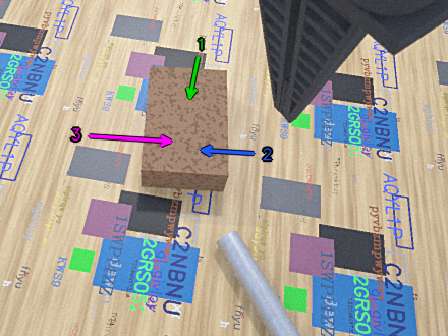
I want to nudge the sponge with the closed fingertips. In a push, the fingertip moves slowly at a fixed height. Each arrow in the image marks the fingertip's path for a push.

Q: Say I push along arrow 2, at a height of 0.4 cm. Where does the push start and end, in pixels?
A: From (252, 153) to (202, 150)

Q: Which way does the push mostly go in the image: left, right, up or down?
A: left

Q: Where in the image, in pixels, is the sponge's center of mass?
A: (185, 126)

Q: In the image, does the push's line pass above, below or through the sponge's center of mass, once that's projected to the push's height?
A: Below it

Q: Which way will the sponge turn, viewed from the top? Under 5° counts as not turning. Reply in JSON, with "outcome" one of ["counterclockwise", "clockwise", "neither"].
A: {"outcome": "clockwise"}
